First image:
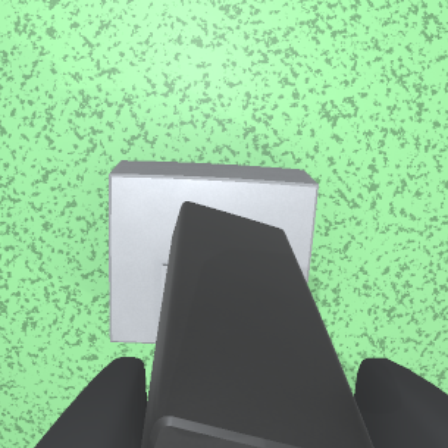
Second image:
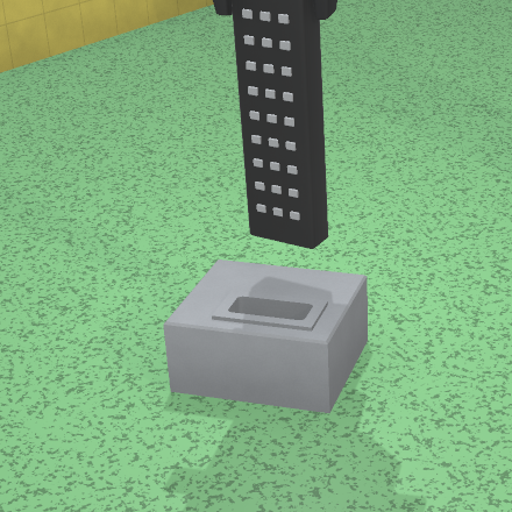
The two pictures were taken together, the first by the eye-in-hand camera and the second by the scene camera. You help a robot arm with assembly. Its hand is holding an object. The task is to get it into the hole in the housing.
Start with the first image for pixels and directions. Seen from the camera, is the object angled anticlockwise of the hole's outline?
No
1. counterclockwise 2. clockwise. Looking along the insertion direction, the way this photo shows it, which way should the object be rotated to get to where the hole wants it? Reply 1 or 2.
1
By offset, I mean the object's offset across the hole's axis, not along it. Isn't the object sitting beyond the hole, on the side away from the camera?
No
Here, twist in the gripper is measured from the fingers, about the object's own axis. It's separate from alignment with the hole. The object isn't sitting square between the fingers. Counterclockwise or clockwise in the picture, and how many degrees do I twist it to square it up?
Counterclockwise, 17°
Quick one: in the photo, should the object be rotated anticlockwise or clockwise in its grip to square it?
It should be rotated anticlockwise in its grip.
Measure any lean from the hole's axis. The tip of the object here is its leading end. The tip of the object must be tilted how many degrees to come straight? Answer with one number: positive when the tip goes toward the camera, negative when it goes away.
-2°
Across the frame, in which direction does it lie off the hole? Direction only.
right
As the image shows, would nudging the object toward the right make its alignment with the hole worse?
Yes
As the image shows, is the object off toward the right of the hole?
Yes
